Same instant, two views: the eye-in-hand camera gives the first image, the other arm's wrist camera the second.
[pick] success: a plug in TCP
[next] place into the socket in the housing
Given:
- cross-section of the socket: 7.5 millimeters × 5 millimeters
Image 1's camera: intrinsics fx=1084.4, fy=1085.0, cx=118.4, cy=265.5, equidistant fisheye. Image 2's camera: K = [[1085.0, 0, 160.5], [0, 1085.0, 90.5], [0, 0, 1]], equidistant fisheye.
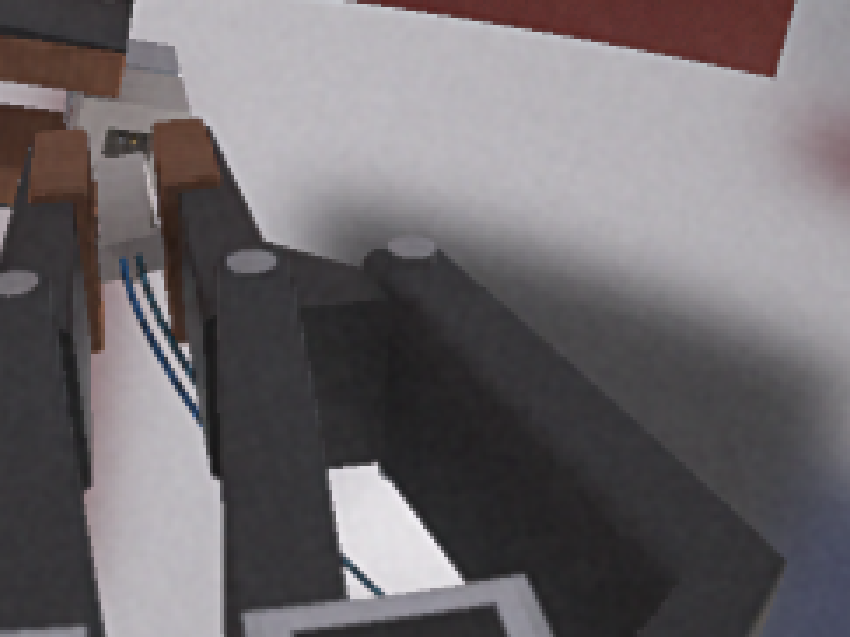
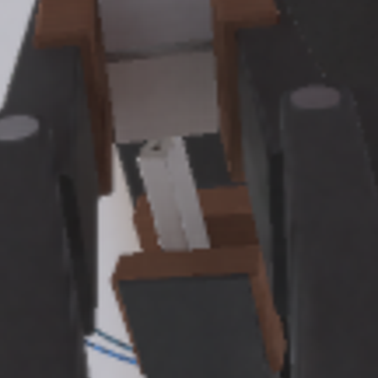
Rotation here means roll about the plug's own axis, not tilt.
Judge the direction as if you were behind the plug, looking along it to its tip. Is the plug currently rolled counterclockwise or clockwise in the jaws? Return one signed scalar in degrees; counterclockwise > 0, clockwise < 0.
9
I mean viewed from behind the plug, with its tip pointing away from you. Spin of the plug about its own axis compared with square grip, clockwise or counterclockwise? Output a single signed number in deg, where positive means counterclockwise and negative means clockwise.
9
